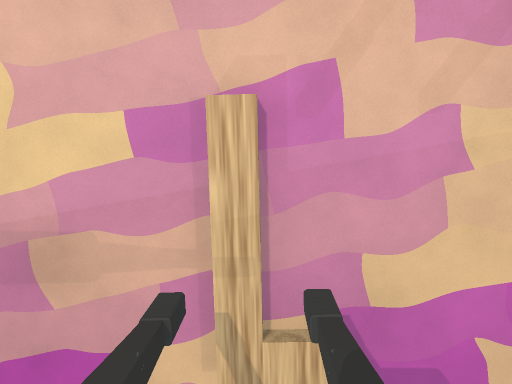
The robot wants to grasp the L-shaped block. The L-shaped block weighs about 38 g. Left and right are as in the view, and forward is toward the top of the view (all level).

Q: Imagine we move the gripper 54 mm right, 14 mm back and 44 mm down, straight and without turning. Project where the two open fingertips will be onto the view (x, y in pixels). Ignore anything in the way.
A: (307, 293) and (399, 291)

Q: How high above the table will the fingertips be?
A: 8 mm

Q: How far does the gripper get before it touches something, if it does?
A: All the way
